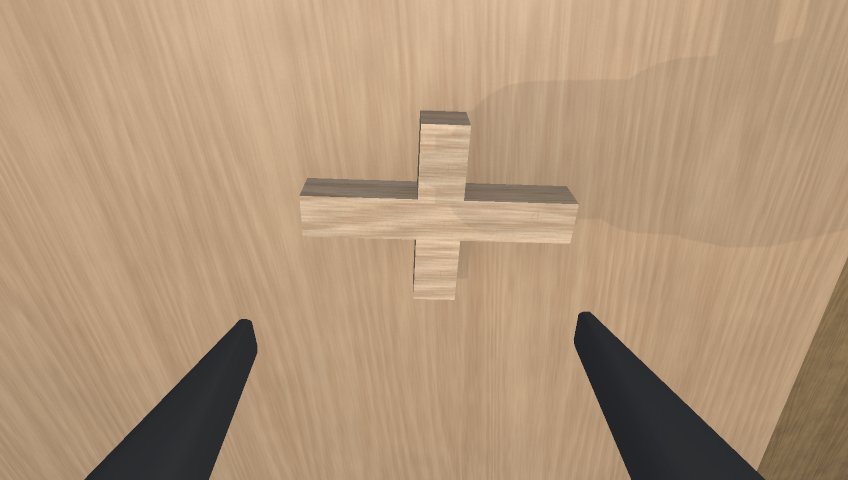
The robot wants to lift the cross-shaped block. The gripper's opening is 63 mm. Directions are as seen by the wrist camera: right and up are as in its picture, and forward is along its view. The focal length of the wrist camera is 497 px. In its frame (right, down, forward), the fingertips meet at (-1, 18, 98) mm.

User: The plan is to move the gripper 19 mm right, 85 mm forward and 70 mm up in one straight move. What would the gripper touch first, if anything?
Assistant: The table

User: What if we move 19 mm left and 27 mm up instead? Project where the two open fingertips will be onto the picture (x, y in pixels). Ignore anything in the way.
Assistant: (156, 194) and (479, 189)

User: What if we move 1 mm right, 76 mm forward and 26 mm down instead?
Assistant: (331, 368) and (511, 364)

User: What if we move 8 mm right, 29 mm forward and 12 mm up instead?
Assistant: (324, 266) and (571, 261)
